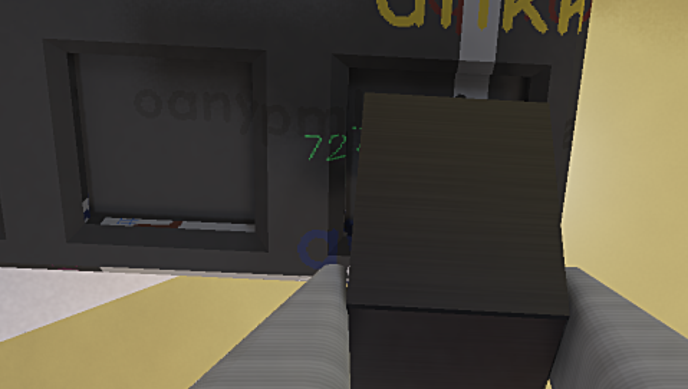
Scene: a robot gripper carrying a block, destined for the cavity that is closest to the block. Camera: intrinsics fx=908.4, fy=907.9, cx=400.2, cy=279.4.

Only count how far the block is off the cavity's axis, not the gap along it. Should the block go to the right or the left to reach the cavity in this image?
The left
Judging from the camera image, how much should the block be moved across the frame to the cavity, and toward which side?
1.9 mm toward the left
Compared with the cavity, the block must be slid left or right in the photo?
Left
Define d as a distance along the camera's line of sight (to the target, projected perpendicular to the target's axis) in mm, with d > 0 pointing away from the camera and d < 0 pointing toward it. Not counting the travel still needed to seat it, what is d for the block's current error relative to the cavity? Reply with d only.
-1.8
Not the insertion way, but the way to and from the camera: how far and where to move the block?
1.8 mm farther from the camera
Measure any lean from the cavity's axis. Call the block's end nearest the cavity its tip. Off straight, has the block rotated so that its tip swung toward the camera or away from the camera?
Toward the camera
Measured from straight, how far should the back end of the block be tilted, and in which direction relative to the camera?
26°, toward the camera
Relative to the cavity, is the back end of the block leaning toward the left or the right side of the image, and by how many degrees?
Toward the left side, 6 degrees
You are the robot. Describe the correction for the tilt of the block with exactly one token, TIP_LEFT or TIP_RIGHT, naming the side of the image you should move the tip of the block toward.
TIP_LEFT
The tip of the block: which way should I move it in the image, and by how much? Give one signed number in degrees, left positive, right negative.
6°
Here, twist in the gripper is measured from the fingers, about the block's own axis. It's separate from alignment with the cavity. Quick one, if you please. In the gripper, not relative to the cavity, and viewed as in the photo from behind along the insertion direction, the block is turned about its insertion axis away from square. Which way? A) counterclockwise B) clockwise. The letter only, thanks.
A
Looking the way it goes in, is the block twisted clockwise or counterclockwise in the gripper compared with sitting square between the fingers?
It's twisted counterclockwise in the gripper.
